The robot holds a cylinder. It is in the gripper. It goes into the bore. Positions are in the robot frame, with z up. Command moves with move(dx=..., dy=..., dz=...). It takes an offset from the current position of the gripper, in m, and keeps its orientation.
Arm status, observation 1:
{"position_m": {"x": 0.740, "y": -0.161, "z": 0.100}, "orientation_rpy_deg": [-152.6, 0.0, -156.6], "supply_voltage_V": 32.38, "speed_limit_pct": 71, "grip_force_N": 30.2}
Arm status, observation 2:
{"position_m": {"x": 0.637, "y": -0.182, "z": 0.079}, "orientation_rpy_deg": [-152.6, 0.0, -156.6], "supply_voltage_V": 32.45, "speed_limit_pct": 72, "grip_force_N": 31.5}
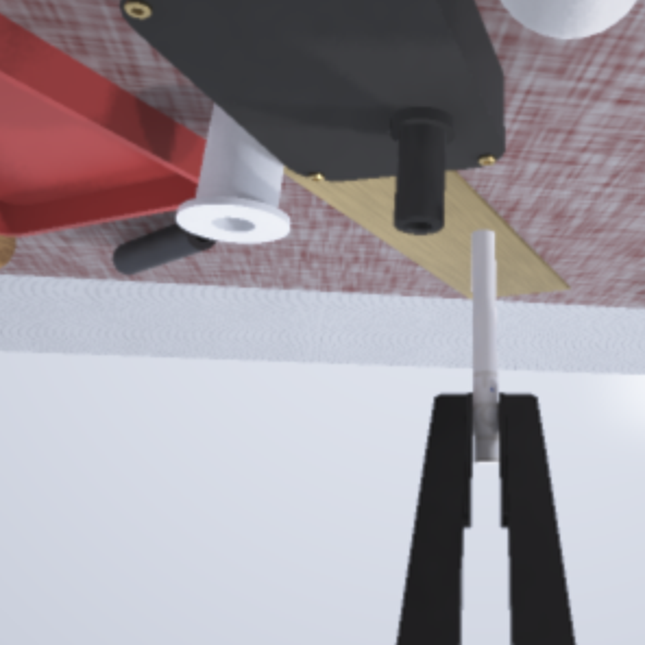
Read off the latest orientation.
[-152.6, 0.0, -156.6]
